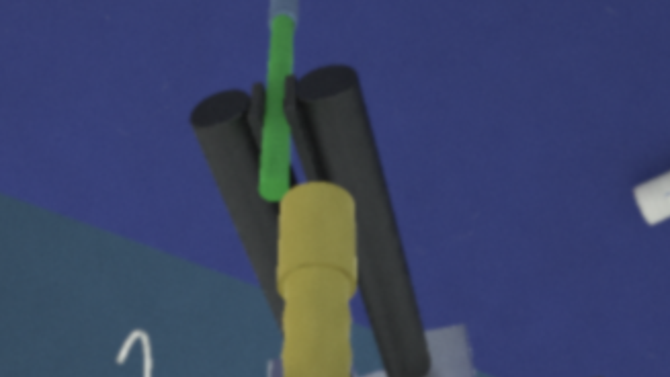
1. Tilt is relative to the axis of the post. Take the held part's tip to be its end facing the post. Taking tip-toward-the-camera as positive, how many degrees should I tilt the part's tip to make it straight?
-10 degrees
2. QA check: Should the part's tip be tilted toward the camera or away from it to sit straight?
The tip should be tilted 10° away from the camera.
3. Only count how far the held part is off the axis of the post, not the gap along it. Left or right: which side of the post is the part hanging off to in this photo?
right
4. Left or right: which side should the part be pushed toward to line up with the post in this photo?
left
